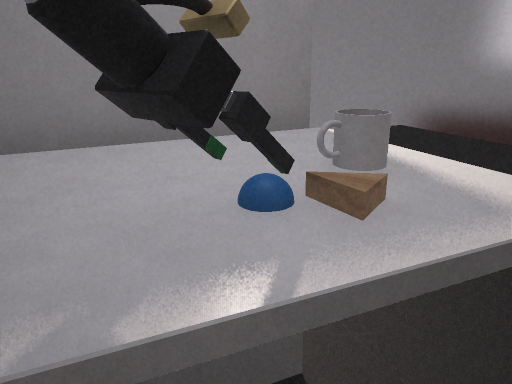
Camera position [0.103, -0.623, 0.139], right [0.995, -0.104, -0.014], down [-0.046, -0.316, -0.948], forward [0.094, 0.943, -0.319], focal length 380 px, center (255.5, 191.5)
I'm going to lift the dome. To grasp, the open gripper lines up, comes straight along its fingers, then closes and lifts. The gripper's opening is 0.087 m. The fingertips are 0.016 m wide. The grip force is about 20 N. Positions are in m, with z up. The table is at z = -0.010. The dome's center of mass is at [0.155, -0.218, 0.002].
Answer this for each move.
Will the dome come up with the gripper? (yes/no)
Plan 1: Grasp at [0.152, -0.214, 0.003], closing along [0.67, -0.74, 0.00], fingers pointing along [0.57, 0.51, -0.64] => yes
